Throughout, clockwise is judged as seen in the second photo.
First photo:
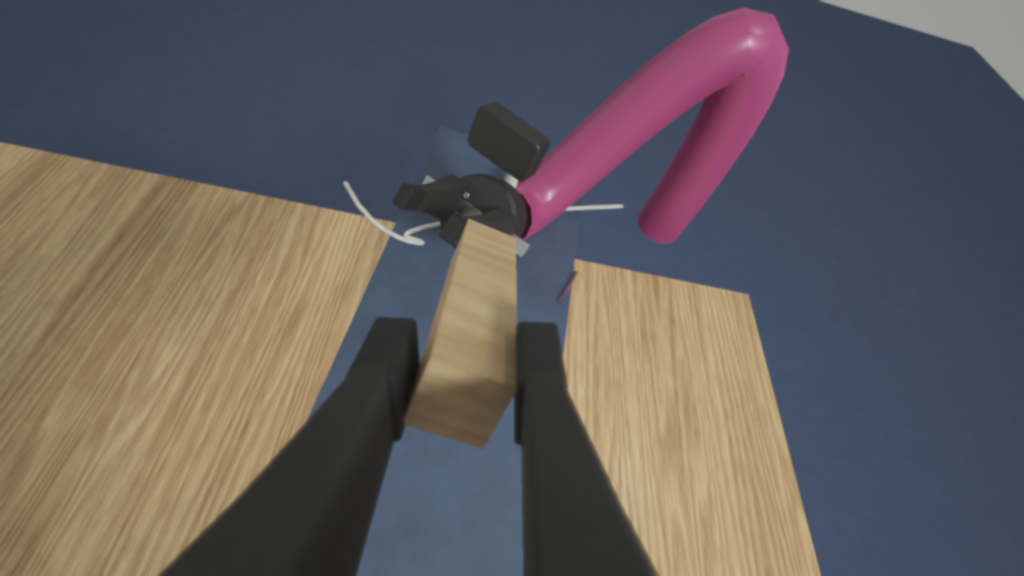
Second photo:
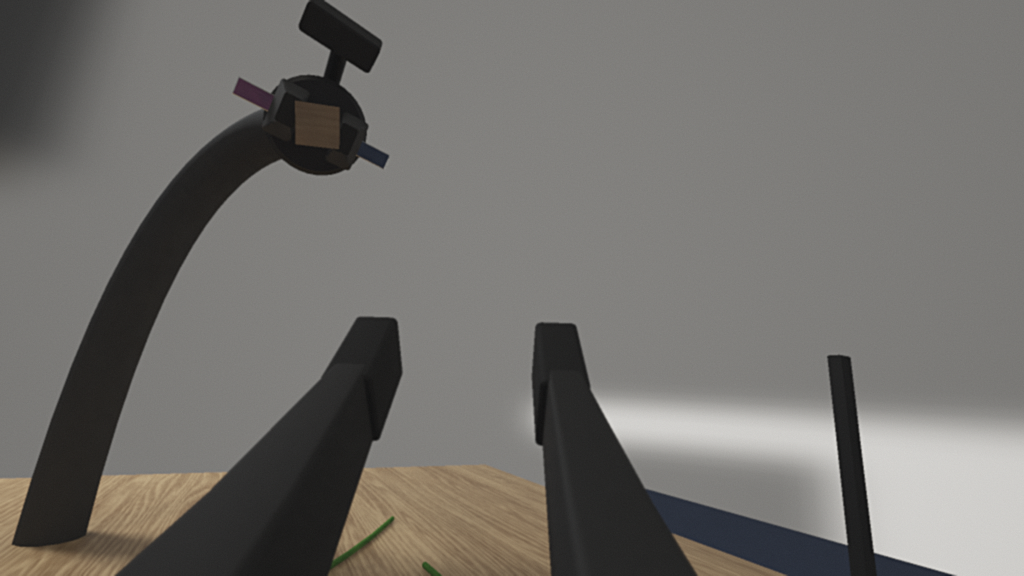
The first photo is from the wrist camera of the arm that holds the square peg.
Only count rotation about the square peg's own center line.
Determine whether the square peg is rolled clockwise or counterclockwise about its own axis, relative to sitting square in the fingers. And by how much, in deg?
Counterclockwise, 21°
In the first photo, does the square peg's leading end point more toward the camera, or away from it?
Away
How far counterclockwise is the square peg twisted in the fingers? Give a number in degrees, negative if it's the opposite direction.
21
